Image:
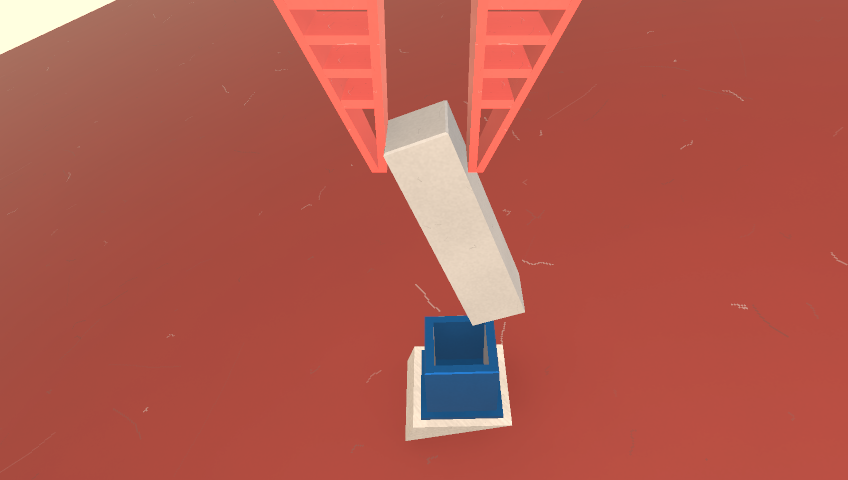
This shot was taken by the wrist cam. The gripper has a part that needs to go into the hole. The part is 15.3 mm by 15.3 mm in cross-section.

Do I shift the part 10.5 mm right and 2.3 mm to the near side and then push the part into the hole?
Not yet. That move goes the wrong way. Tilt the part's rear end 20° right, pivoting on its tip. Shift the part 10.5 mm left and 2.3 mm to the near side. Then push it straight in.
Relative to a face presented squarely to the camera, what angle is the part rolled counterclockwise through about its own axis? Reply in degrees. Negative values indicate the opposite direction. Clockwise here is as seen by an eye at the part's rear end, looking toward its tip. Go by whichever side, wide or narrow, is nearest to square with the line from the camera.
-13
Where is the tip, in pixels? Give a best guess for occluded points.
[496, 300]
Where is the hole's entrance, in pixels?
[460, 342]
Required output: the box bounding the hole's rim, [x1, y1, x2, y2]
[433, 321, 488, 365]
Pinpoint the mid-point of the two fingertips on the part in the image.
[427, 162]
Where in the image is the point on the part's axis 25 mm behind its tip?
[468, 239]
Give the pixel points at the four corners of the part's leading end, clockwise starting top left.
[472, 288], [518, 276], [523, 312], [474, 325]
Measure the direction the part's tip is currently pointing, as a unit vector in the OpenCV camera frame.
[0.37, 0.71, 0.60]
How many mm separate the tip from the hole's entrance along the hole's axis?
17.9 mm
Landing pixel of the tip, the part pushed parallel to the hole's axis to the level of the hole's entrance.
[494, 338]
